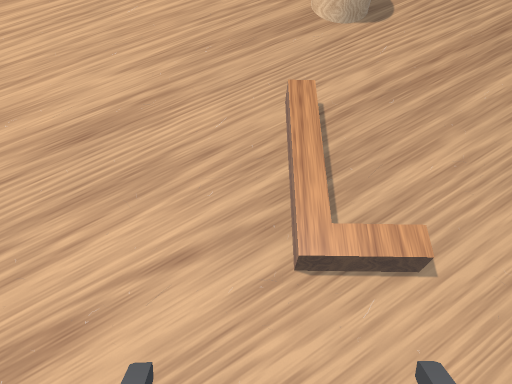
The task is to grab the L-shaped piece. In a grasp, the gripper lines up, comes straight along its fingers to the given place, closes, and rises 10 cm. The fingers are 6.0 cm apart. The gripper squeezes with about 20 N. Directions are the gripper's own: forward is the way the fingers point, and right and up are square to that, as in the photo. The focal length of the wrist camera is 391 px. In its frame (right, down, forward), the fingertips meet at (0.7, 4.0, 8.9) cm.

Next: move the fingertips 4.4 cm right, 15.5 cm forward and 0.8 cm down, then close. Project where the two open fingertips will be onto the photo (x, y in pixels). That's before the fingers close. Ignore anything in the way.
(282, 195) and (379, 196)

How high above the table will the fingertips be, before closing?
0.4 cm

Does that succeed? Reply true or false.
true
